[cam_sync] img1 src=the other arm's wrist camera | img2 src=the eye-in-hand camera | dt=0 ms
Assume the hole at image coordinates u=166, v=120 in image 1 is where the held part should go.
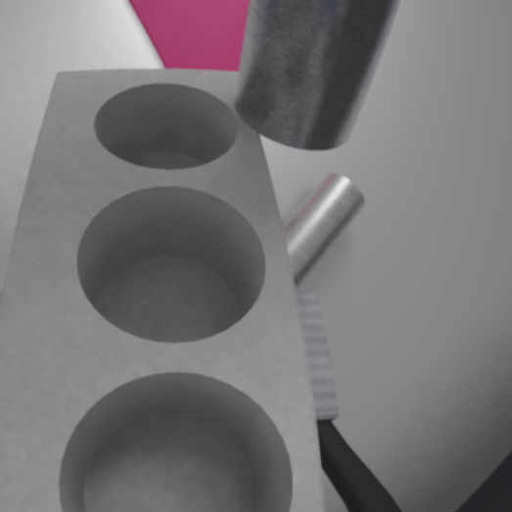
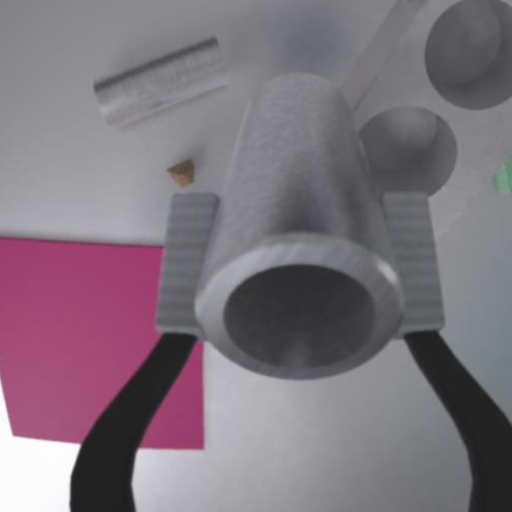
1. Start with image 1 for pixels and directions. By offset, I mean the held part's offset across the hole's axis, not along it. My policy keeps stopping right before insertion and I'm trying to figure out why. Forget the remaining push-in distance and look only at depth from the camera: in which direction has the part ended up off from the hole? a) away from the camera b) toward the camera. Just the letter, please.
a

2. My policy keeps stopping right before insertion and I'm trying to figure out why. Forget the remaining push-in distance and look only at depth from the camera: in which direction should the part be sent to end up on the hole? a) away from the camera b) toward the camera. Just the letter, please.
b

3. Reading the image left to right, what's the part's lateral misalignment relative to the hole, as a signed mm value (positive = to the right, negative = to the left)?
+26.2 mm

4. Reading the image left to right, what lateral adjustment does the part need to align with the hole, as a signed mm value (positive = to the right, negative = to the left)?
-26.2 mm

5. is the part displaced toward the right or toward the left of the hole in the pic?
toward the right
